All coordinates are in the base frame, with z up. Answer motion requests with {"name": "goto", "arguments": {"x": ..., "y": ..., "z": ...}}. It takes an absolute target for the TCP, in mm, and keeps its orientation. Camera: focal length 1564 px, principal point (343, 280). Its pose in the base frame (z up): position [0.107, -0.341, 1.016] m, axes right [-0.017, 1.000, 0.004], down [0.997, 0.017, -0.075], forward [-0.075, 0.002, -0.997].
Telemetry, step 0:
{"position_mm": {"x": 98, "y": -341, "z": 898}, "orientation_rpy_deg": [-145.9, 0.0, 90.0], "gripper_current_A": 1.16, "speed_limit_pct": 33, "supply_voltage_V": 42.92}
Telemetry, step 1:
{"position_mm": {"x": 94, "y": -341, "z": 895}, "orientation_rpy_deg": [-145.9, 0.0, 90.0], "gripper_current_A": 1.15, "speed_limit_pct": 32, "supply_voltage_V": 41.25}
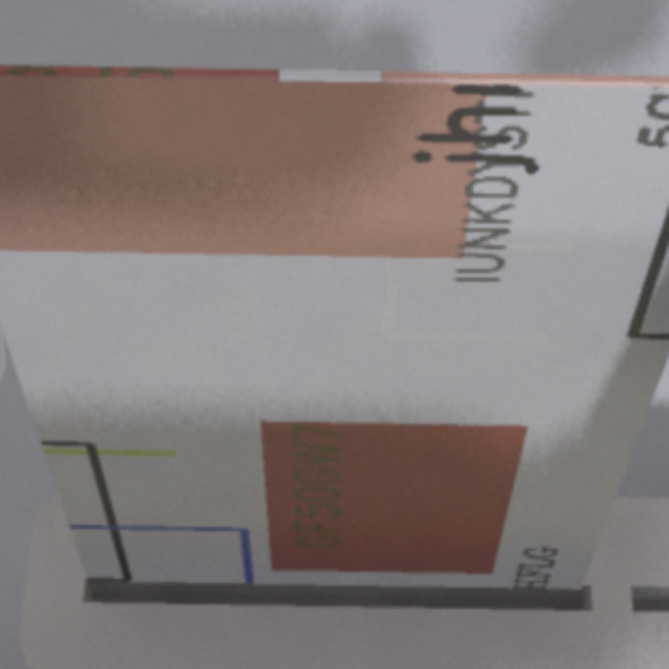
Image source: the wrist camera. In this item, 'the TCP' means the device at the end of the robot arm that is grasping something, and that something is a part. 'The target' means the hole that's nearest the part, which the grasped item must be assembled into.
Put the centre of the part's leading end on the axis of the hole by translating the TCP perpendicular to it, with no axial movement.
{"name": "goto", "arguments": {"x": 95, "y": -341, "z": 895}}
